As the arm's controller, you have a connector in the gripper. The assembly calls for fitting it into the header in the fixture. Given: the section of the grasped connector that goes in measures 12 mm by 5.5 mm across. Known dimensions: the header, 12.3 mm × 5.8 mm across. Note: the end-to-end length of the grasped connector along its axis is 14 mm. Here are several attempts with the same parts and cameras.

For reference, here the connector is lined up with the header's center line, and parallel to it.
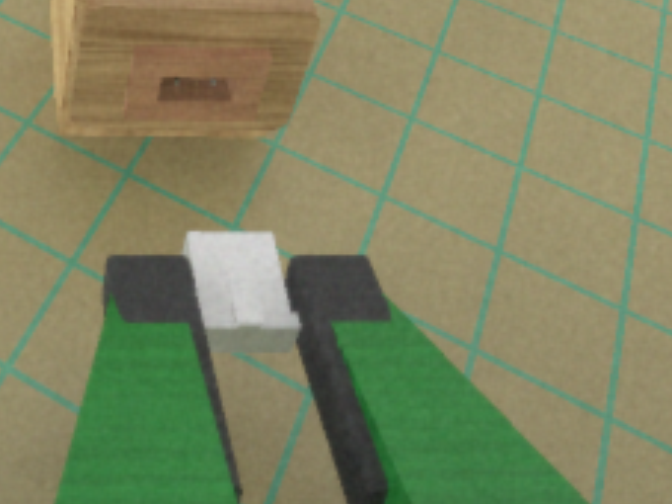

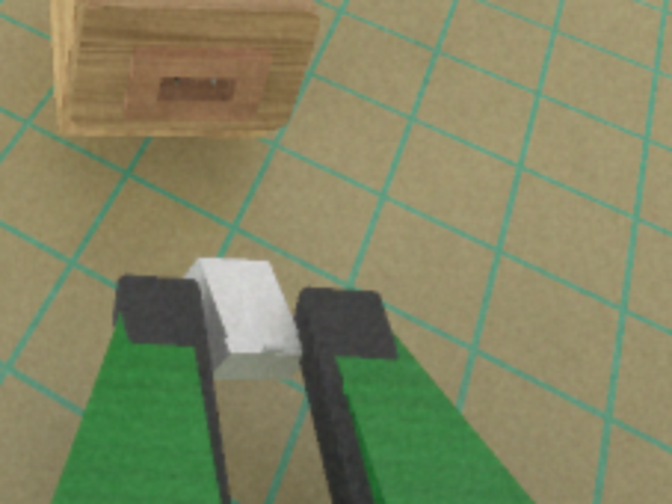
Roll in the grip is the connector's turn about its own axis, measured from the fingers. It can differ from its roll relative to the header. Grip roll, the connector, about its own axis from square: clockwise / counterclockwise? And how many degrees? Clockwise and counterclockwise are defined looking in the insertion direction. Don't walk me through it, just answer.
Clockwise, 19.9°

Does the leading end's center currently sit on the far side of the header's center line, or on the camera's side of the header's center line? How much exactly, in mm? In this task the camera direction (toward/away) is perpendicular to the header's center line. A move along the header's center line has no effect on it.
Far side, 4.4 mm

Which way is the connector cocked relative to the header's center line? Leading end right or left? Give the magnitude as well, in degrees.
Left, 10.2°

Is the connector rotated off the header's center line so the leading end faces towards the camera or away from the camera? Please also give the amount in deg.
Towards, 2.4°

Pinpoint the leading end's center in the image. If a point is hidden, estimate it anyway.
[224, 269]

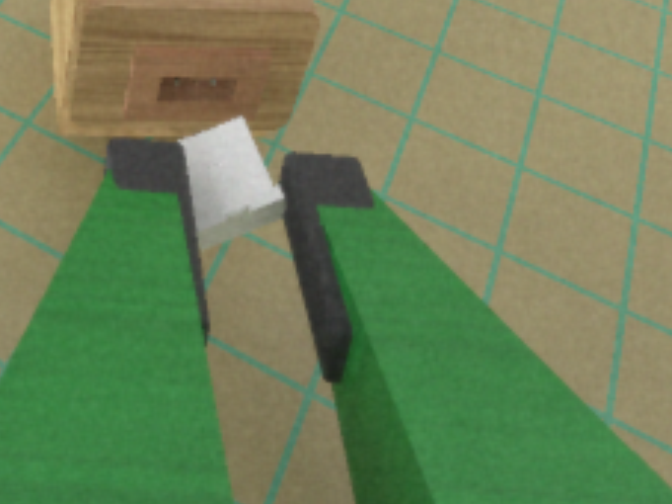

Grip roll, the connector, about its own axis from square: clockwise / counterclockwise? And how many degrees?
Counterclockwise, 20.9°

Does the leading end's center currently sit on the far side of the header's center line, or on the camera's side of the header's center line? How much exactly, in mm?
Camera's side, 2.3 mm

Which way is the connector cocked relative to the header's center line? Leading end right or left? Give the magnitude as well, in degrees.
Left, 10.4°

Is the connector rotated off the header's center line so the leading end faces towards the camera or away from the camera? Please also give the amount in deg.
Towards, 7.6°

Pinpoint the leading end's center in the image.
[207, 138]

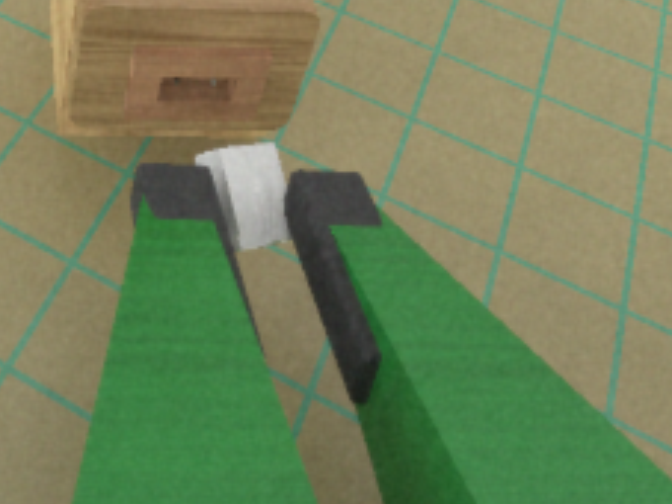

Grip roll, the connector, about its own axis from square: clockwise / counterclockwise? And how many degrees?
Clockwise, 27.6°

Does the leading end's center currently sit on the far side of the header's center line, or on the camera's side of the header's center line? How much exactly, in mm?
Far side, 1.3 mm

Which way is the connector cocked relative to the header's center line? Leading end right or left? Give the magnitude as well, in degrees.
Left, 2.3°

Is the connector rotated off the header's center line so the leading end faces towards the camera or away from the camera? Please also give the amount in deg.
Towards, 30.7°

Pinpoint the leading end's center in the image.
[234, 149]

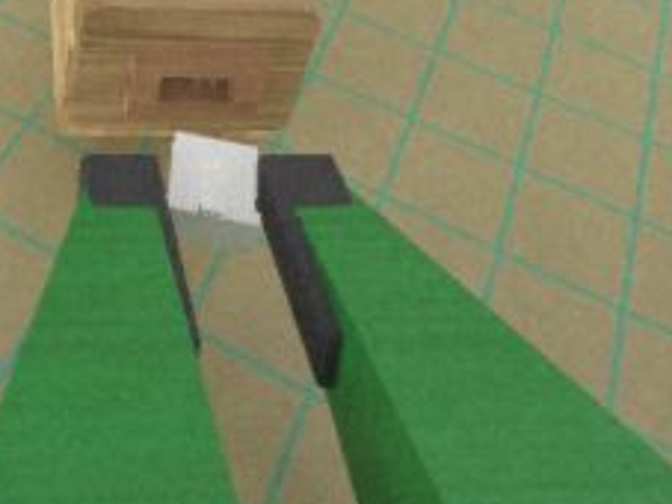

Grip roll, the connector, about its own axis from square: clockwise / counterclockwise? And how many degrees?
Clockwise, 1.5°

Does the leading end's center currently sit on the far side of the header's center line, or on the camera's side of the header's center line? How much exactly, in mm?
Camera's side, 2.4 mm

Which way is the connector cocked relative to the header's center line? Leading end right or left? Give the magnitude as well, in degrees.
Right, 12.0°

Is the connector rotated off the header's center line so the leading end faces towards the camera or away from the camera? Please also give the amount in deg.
Away, 7.3°

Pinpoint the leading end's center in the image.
[213, 150]

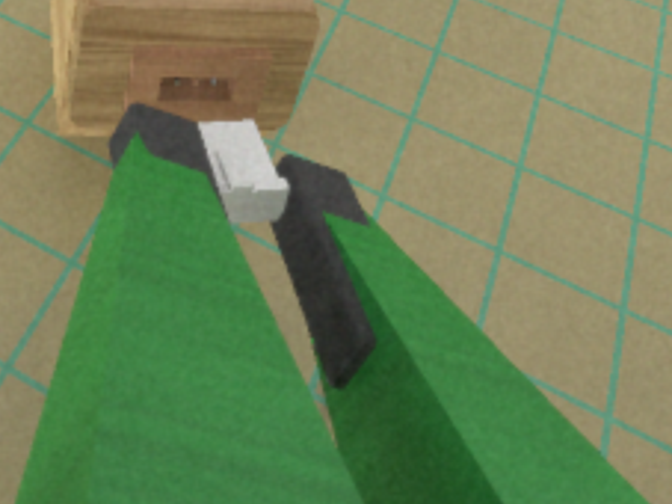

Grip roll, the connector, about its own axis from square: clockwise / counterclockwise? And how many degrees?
Counterclockwise, 21.4°

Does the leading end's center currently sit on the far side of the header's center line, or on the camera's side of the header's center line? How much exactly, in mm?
Camera's side, 3.9 mm

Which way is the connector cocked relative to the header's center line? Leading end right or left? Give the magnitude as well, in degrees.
Left, 7.2°

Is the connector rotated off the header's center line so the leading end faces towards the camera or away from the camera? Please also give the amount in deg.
Away, 7.3°

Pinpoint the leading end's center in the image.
[211, 134]

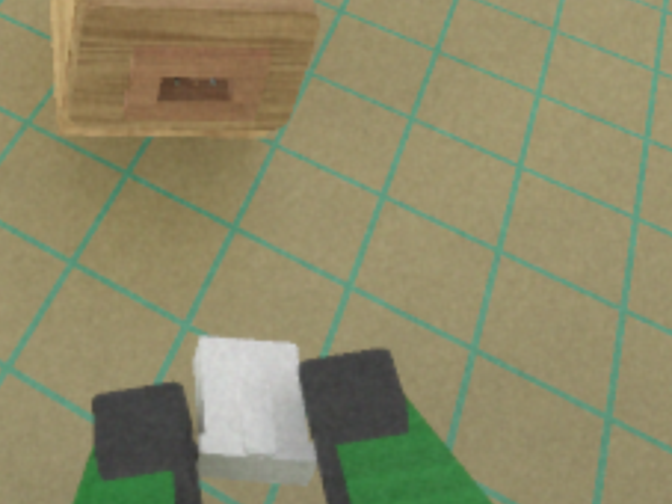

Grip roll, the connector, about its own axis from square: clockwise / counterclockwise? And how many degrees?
Clockwise, 16.3°

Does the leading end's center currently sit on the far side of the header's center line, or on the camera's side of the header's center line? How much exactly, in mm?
Camera's side, 3.3 mm

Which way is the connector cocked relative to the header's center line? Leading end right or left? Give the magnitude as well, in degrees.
Right, 5.7°

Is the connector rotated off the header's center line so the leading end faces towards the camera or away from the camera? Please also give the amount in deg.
Away, 1.5°

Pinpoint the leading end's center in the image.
[244, 350]

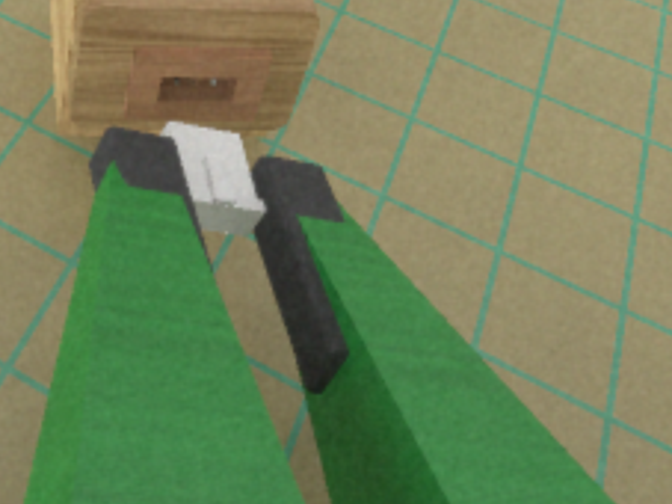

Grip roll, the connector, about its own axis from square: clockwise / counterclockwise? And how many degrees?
Clockwise, 0.1°

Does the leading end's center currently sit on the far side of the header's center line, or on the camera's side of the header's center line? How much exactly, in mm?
Far side, 0.4 mm

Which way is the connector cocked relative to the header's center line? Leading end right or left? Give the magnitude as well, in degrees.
Left, 2.2°

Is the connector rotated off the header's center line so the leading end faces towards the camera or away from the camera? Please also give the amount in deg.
Away, 0.4°

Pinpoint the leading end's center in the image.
[196, 137]
